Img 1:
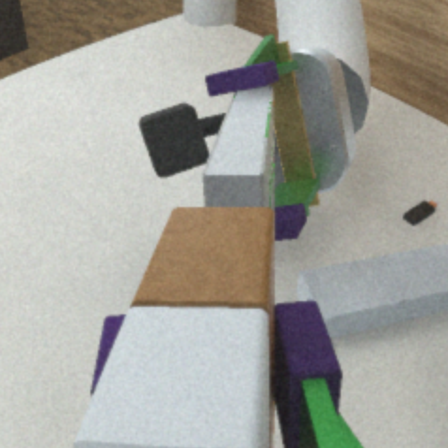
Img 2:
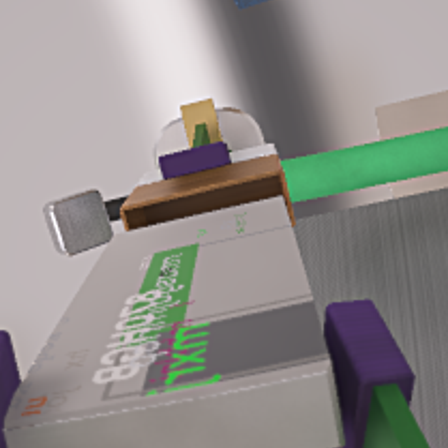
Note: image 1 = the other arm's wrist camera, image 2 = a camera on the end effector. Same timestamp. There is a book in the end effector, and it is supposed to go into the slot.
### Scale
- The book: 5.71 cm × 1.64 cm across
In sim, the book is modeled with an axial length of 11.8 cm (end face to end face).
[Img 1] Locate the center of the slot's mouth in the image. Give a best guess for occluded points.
(228, 326)
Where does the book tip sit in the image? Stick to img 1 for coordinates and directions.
(236, 269)
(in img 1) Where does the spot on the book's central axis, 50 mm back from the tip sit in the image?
(247, 200)
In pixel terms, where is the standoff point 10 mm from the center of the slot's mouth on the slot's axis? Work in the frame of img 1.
(232, 303)
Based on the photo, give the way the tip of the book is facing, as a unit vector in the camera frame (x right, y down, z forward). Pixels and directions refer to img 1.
[-0.08, 0.51, -0.86]
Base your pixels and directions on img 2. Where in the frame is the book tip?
(203, 237)
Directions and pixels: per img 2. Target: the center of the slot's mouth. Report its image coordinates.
(207, 217)
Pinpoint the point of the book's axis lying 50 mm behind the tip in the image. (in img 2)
(193, 292)
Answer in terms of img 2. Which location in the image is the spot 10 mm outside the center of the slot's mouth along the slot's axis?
(205, 224)
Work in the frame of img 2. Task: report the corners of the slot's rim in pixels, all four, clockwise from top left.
(123, 210), (280, 174), (291, 223), (137, 258)
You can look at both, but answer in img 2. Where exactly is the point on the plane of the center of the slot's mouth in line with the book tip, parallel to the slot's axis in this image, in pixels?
(207, 216)
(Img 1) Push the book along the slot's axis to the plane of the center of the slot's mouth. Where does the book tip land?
(227, 326)
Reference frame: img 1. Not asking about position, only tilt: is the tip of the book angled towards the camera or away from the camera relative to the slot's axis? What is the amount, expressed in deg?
0.0 deg
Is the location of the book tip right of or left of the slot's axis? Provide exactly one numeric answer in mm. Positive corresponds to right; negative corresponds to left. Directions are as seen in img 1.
-0.4
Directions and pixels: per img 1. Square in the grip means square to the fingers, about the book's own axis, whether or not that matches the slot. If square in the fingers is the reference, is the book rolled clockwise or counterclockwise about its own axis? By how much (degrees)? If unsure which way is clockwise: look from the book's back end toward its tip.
counterclockwise, 10.8 deg
